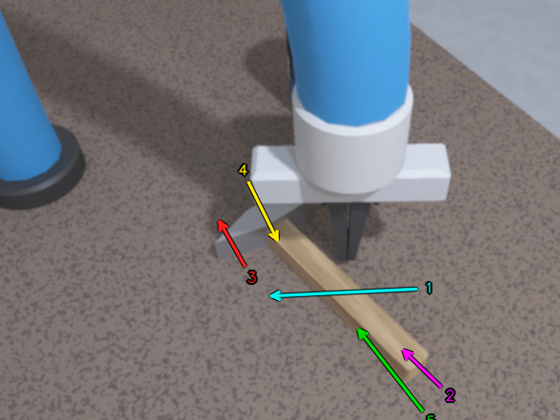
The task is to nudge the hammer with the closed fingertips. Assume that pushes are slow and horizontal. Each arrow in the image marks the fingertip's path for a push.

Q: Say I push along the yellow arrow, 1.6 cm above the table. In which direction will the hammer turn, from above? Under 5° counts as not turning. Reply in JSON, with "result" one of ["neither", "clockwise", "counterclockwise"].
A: {"result": "counterclockwise"}
